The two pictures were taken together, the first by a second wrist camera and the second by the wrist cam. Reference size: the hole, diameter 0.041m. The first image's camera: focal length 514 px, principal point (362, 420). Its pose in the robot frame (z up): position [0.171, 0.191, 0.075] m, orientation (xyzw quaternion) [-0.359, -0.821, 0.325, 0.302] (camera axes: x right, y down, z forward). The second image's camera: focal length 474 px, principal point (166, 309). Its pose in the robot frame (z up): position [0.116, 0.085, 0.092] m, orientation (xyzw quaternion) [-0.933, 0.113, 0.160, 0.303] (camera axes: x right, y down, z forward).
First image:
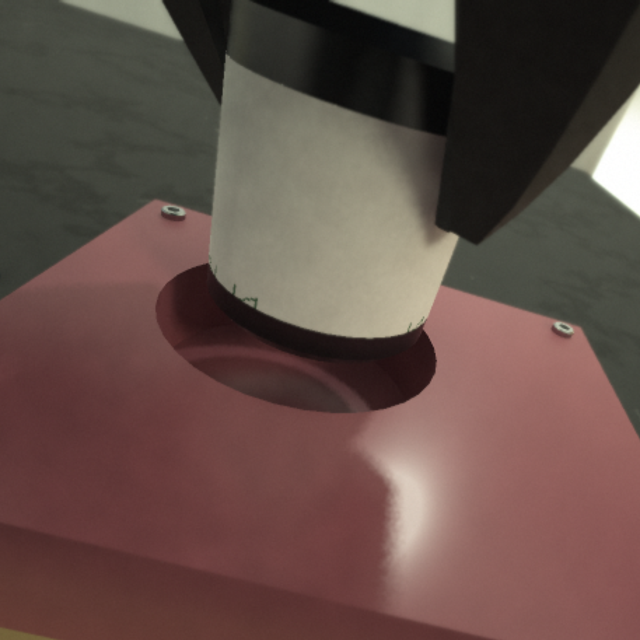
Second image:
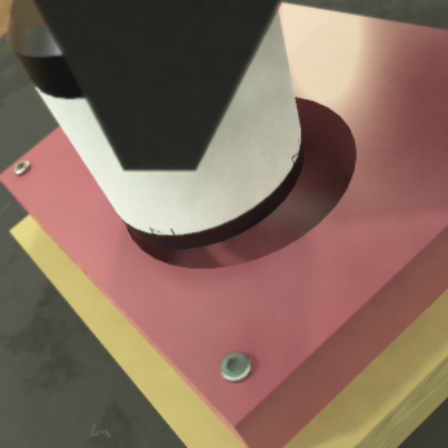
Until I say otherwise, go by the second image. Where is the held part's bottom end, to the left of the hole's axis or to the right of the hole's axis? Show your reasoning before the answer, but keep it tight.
Leading end at (209, 182), hole at (230, 173)
Gap along the axis ≈ 0.7 mm
Pushed straight in, it lands at (210, 185)
Its miss has a component of 22.3 px left
Scale that way ≈ 5.87 px/mm
Offset = 22.3 / 5.87 = 3.8 mm
Final answer: left

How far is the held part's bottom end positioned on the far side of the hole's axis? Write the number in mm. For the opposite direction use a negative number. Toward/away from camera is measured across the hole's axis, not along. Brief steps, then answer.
The second image: leading end at (209, 182), hole at (230, 173)
The first image: leading end at (316, 309), hole at (304, 322)
Let g be the gap along the axis, d the offset away from the second image's camera, and s the offset to the right in the second image
s ≈ -3.8 mm
In the second image it looks -0.1 mm out along the axis: 0.78 g + 0.63 d + 0.02 s = -0.1
In the first image it looks 2.4 mm out along the axis: 0.88 g - 0.25 d - 0.41 s = 2.4
Solving: g = 0.7 mm, d = -0.9 mm
Final answer: -0.9
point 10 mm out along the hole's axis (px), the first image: (319, 259)
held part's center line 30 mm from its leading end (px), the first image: (369, 83)
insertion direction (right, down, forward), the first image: [-0.26, 0.75, 0.61]
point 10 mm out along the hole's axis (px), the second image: (213, 126)
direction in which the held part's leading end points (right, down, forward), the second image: [0.37, 0.53, 0.77]
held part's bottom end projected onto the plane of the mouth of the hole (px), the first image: (315, 313)

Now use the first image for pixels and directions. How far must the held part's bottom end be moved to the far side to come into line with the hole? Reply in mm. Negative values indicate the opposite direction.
-3.7
